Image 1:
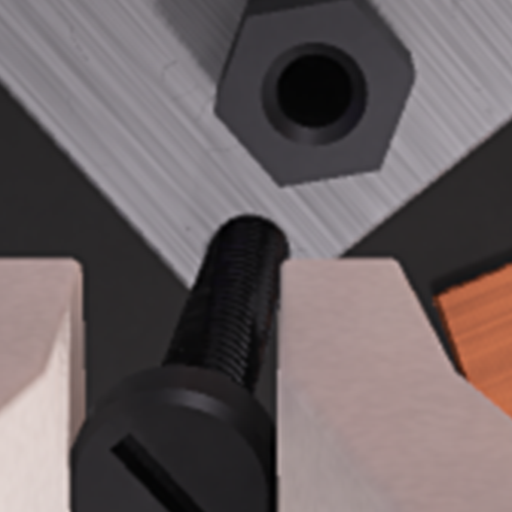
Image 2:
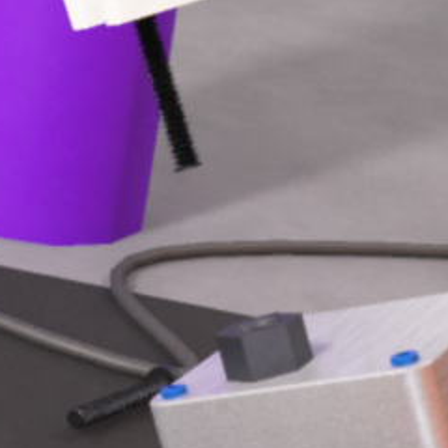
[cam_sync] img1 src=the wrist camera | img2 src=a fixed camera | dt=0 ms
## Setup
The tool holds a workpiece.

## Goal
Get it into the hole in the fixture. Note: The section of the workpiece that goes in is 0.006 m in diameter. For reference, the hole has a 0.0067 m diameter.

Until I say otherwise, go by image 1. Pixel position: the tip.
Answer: [250, 251]
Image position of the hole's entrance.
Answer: [314, 94]
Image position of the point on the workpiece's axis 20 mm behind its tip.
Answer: [219, 345]
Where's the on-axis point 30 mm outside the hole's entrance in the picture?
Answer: [317, 188]
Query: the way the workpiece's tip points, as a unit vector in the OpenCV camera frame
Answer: [0.08, -0.28, 0.96]
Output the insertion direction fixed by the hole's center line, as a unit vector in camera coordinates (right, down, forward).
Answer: [0.00, -0.29, 0.96]
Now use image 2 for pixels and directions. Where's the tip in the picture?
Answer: [188, 168]
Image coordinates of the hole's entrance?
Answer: [258, 324]
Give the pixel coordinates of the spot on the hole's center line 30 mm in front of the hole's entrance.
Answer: [219, 181]
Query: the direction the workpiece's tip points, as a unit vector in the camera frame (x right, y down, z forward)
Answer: [0.29, 0.96, 0.03]
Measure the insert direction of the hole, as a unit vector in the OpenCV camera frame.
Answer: [0.27, 0.96, 0.10]
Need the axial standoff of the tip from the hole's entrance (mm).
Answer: 33.7
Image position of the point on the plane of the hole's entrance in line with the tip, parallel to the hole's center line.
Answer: [231, 328]
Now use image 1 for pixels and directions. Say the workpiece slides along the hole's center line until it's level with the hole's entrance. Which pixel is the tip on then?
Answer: [259, 135]
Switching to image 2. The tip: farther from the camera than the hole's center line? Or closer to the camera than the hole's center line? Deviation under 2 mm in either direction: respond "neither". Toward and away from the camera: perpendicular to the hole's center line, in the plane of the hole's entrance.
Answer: farther
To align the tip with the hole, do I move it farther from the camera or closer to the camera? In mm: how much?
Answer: 2.9 mm closer
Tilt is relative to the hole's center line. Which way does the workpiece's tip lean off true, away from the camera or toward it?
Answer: Toward
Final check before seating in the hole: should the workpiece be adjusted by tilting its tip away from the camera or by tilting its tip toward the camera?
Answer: It should be adjusted by tilting its tip 4° away from the camera.
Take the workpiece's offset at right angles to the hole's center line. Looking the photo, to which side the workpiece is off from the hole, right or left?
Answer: Left
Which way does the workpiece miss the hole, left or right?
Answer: left
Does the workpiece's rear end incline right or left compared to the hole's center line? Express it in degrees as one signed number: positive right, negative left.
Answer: -1
